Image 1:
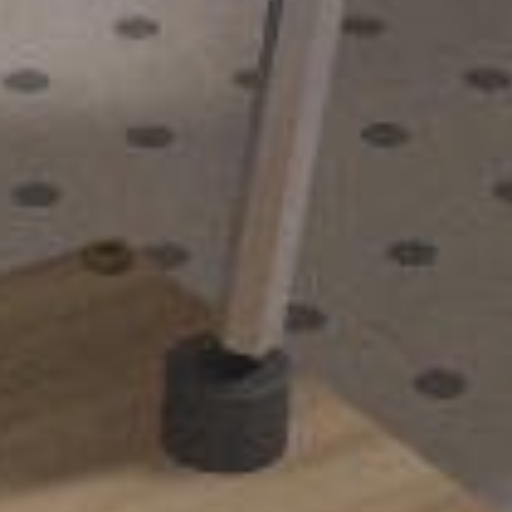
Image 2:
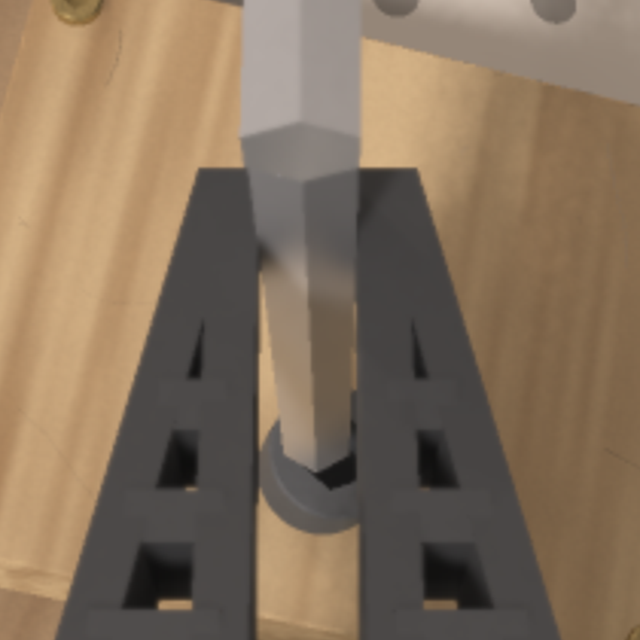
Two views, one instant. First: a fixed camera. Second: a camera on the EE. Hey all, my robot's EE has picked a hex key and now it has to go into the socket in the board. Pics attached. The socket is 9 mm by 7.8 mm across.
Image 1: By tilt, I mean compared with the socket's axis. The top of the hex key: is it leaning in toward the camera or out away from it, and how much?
In toward the camera, 8 degrees
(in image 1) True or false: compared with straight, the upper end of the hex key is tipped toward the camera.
True
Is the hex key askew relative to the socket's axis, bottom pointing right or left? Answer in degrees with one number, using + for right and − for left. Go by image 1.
-6
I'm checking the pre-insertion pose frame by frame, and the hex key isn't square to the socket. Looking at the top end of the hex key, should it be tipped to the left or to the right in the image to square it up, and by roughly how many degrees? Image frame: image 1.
To the left, about 6°
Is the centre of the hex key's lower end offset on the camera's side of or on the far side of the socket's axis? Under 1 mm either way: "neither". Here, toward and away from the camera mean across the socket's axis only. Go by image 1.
camera's side
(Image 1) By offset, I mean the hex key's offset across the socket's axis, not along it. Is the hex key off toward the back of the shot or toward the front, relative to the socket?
Toward the front
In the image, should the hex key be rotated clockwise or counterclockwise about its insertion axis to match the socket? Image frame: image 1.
clockwise
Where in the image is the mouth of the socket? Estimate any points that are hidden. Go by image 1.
(227, 362)
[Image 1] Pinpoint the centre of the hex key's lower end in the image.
(246, 338)
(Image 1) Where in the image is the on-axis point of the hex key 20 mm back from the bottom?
(270, 200)
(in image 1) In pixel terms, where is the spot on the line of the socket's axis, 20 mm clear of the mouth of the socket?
(234, 210)
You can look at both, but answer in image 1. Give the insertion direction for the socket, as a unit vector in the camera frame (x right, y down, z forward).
[-0.02, 0.78, 0.63]
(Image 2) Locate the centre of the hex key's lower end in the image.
(316, 437)
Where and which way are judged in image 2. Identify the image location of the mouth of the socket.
(337, 451)
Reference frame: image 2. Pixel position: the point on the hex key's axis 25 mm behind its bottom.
(313, 367)
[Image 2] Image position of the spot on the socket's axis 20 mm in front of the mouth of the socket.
(372, 409)
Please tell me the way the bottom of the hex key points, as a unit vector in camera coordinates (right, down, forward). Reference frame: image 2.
[0.02, 0.34, 0.94]
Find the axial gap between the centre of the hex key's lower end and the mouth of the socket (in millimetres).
4.7
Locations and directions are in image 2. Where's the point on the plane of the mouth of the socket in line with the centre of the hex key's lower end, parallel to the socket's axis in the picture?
(309, 446)
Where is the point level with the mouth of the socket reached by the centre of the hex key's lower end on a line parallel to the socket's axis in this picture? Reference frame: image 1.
(244, 373)
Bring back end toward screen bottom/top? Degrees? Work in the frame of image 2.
Toward screen bottom, 2°
